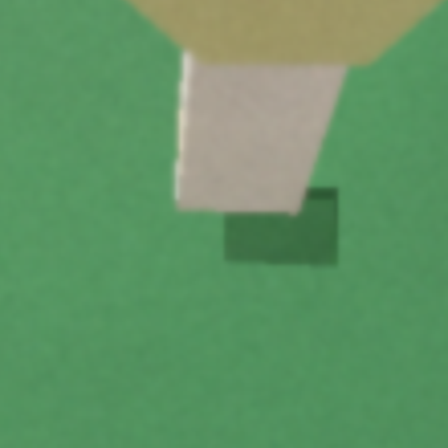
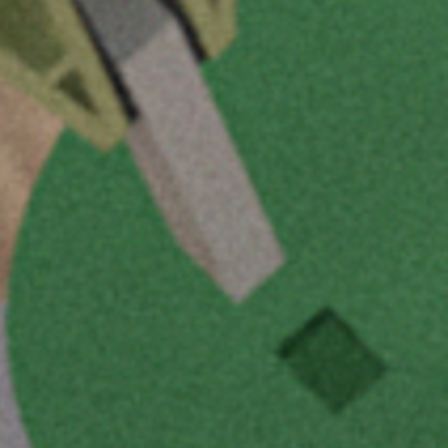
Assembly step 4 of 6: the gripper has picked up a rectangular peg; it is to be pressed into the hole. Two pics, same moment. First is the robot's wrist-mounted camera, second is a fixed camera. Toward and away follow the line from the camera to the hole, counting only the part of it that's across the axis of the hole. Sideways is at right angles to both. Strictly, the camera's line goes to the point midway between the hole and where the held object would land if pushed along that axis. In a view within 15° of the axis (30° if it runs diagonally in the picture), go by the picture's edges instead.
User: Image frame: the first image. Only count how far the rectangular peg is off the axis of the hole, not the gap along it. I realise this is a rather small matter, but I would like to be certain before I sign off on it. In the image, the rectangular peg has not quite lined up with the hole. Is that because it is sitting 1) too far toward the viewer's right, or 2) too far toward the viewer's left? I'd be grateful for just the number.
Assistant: 2
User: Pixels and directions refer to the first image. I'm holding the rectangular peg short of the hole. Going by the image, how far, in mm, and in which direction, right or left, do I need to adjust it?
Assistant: 4.9 mm, right
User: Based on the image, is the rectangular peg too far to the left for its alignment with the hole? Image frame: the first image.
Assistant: Yes
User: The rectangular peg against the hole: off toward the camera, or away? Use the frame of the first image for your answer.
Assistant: toward the camera
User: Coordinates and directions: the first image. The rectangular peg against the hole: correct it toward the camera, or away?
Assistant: away
